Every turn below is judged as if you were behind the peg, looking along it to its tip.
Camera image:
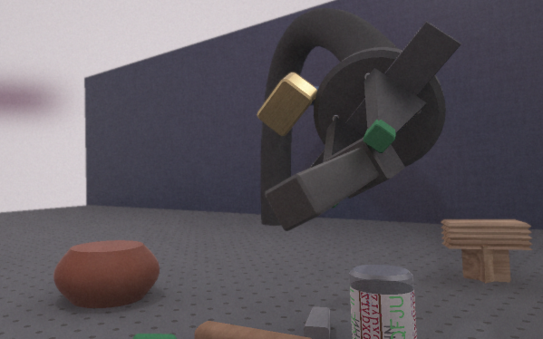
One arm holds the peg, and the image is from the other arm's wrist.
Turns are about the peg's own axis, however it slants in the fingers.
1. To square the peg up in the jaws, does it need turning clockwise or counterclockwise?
clockwise

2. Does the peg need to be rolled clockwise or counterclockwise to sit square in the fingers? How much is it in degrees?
clockwise, 20°
